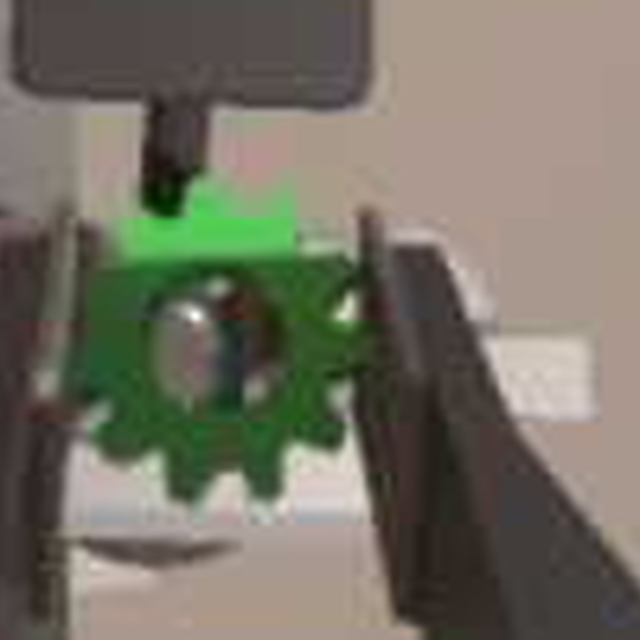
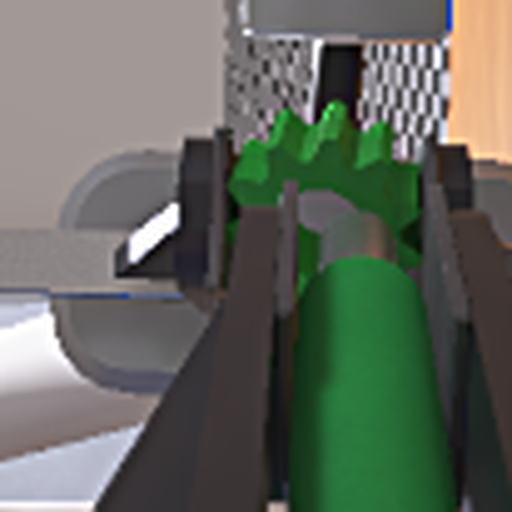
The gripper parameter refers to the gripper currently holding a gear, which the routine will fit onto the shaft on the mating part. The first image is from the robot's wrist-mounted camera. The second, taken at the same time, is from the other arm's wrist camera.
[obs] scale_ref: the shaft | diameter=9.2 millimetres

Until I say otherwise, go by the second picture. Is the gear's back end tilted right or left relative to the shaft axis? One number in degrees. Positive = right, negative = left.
6
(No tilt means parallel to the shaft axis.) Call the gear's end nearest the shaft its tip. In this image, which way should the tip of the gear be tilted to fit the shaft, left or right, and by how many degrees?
Right, 6 degrees
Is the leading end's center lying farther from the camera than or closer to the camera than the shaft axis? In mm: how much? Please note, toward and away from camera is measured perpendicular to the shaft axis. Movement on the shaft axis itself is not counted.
0.4 mm closer
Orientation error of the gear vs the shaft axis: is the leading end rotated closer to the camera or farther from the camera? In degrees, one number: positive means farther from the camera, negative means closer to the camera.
3
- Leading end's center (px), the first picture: (221, 352)
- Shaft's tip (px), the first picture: (168, 353)
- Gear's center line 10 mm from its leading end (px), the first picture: (214, 337)
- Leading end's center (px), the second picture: (319, 234)
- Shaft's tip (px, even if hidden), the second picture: (357, 242)
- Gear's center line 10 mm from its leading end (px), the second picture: (327, 197)
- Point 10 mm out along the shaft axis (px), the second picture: (355, 208)
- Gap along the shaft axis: 1.6 mm
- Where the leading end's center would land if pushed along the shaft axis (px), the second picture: (319, 240)
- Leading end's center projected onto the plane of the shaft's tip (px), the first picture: (220, 353)
